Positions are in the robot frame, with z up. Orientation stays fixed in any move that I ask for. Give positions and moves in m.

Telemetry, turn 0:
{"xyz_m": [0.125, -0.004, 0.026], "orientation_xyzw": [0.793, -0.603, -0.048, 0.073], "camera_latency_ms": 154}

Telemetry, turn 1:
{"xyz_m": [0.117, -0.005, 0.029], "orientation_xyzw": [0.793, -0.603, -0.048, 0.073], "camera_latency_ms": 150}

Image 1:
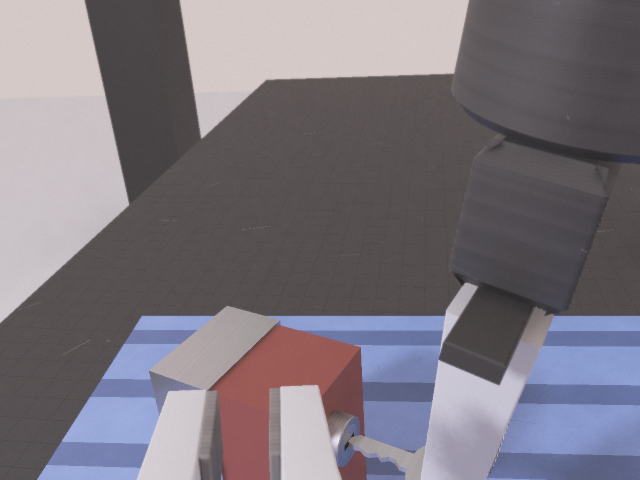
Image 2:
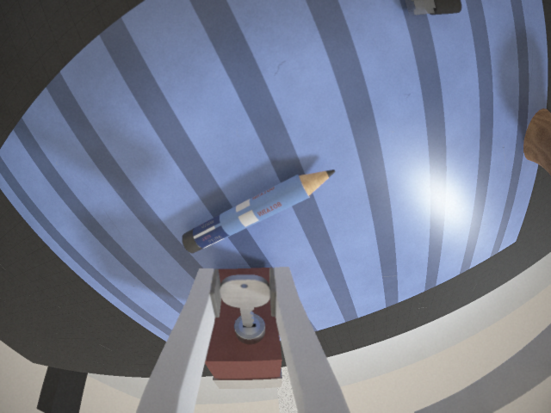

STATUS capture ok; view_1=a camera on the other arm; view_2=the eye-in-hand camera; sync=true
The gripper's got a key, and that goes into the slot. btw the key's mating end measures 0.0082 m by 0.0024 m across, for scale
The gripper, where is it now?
[0.117, -0.005, 0.029]
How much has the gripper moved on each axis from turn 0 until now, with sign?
[-0.008, -0.001, 0.003]
